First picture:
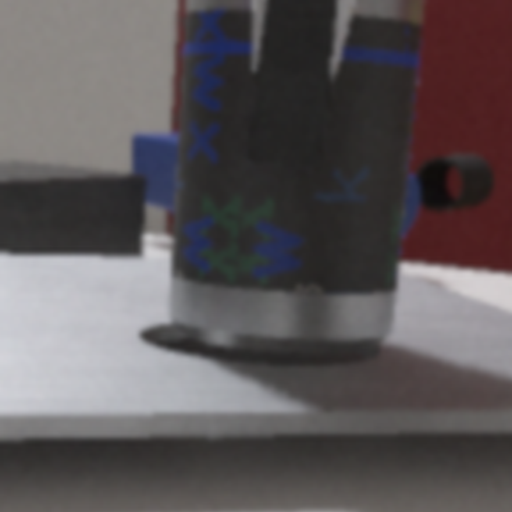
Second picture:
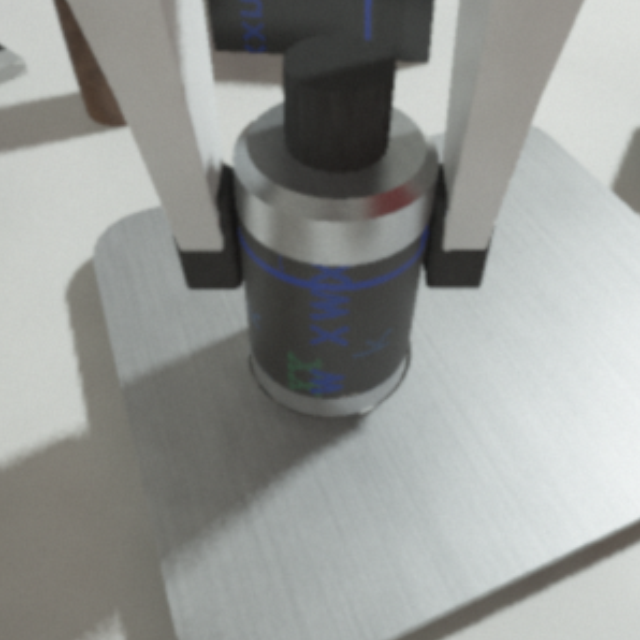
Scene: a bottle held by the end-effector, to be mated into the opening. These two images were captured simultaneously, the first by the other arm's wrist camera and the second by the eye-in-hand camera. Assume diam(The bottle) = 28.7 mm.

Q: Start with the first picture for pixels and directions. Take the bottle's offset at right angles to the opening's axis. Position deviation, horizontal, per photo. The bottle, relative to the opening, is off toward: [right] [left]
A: Right

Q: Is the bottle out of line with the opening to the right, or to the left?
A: right

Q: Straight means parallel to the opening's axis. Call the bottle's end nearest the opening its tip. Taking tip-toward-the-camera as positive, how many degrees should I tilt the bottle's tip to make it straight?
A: -2 degrees
